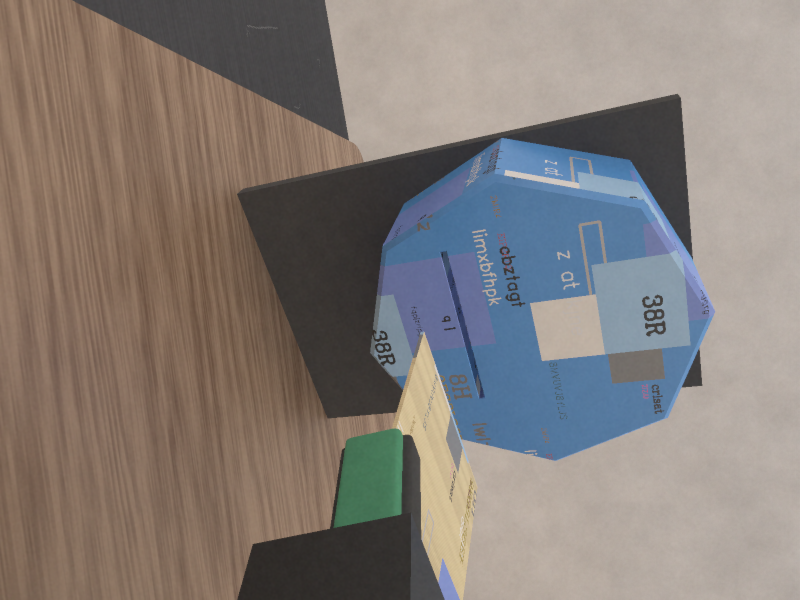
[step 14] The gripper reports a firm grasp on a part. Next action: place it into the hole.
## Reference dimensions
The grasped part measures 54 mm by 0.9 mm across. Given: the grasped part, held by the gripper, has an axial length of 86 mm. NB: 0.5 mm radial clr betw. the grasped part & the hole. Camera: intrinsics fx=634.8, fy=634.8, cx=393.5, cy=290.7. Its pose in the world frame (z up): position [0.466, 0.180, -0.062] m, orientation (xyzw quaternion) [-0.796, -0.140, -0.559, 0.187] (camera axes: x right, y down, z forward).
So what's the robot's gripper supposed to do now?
Tilt the part's tail end 3° towards the camera, pivoting on its tip. Move the part 1.2 mm left. Then slide it straight in.

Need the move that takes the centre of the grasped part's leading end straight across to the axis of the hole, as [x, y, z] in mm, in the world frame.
[0.0, 0.0, -1.3]

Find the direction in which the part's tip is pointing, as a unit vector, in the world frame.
[0.52, 0.85, 0.02]

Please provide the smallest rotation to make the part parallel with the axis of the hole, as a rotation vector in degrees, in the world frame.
[-1, 1, -3]

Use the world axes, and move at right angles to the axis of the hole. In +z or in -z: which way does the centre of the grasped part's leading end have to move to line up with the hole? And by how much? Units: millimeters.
-z, 1.3 mm

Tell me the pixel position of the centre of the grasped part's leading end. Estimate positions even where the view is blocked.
[451, 414]

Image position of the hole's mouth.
[463, 329]

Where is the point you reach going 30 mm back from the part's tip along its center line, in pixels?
[432, 509]

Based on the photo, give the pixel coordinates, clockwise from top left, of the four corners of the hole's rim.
[440, 254], [446, 253], [484, 396], [478, 397]

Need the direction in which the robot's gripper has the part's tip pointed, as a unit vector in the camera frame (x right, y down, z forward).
[0.21, -0.54, 0.82]

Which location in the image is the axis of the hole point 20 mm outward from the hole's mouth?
[456, 366]

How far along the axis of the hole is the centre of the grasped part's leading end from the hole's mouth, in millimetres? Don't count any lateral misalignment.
41.4 mm

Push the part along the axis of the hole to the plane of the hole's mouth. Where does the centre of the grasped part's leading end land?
[467, 328]

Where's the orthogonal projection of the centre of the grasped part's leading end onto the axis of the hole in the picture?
[446, 415]

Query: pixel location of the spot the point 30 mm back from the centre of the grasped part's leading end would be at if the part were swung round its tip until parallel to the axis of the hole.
[434, 504]

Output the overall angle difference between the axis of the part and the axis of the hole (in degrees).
3°
